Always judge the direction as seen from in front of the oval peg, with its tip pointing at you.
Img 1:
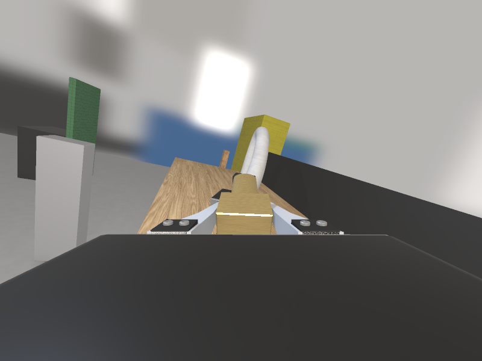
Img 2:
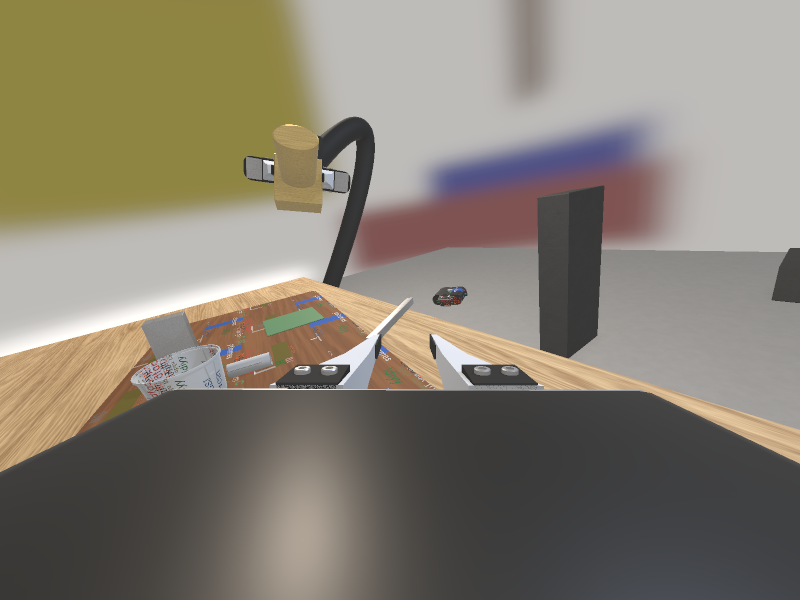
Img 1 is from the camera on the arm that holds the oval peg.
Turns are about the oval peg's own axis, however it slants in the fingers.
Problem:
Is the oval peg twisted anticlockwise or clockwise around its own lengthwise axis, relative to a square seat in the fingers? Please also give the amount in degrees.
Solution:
2° anticlockwise
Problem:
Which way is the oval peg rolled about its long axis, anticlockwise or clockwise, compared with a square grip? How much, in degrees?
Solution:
2° anticlockwise
